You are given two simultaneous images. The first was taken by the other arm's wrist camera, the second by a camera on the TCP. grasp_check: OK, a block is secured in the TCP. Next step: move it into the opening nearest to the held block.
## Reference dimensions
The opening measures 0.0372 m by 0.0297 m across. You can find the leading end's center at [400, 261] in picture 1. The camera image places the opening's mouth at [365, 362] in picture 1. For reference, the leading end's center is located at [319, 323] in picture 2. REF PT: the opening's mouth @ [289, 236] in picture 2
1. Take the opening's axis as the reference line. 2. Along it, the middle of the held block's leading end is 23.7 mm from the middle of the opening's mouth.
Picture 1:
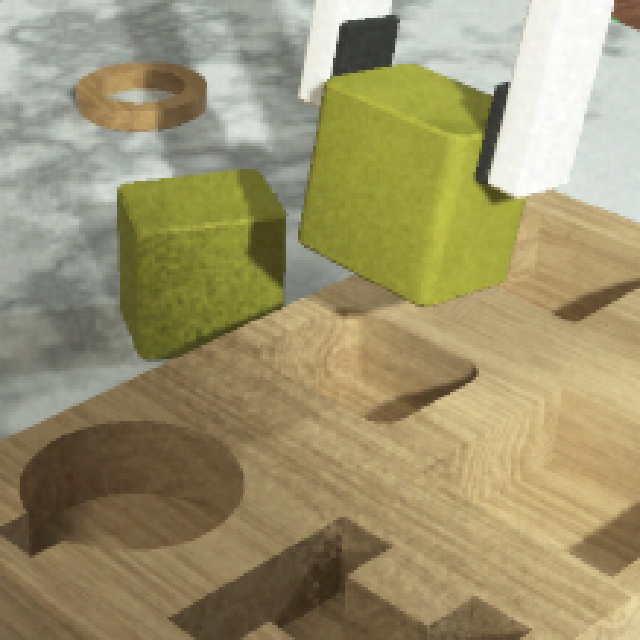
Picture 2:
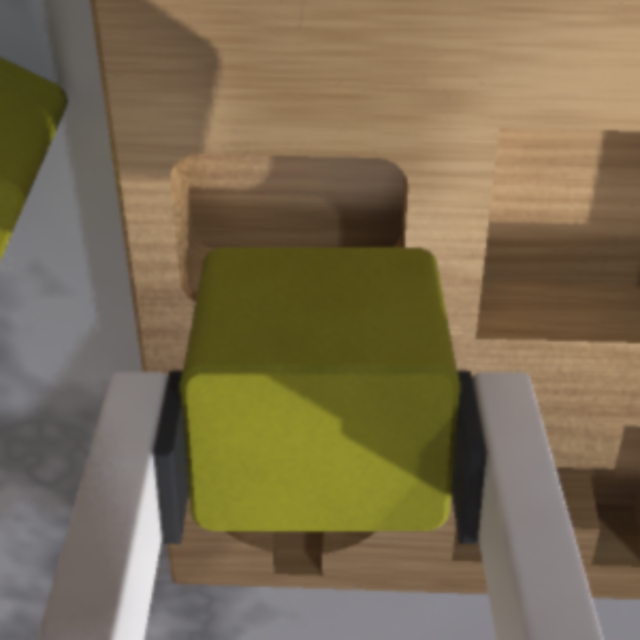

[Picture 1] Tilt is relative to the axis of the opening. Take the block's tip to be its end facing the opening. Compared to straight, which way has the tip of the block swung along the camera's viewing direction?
Toward the camera

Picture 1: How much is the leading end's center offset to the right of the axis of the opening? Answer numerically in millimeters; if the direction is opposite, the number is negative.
+5.4

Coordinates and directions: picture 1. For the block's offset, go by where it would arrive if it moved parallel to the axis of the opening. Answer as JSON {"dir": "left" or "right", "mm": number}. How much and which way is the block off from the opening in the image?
{"dir": "right", "mm": 5.4}

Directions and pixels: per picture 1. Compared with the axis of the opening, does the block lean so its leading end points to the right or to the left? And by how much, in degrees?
7 deg left

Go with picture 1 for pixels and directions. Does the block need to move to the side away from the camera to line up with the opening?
Yes

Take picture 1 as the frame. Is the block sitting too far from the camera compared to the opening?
No
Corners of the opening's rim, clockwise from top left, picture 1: [243, 353], [348, 302], [489, 371], [384, 429]
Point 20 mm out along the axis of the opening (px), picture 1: [370, 270]
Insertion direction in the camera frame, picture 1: [0.03, 0.84, 0.54]
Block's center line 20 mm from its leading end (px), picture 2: [319, 401]
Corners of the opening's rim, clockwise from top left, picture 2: [166, 153], [409, 158], [401, 312], [182, 306]
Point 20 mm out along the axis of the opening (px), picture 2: [281, 313]
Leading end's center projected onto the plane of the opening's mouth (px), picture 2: [326, 230]
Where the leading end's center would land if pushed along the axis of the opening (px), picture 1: [392, 371]
